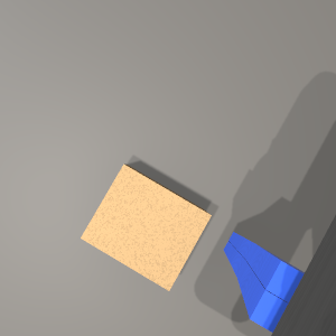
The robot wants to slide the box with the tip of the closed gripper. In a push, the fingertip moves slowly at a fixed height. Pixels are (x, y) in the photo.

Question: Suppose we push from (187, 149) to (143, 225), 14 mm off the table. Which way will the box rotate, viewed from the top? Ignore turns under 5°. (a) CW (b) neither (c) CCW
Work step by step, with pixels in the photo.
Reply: In the photo, it goes mostly down.
The center of mass is at (146, 222).
The push's line passes through the center of mass.
Pushing down, through the center of mass, slides it with almost no turn.
Answer: b
